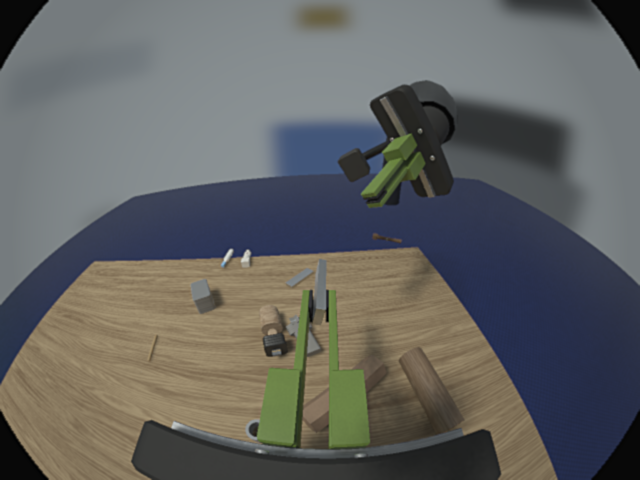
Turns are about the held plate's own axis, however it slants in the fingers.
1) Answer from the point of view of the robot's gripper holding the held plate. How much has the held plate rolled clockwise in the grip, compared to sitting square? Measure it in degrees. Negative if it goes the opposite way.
+12
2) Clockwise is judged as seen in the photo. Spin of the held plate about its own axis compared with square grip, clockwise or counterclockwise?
clockwise
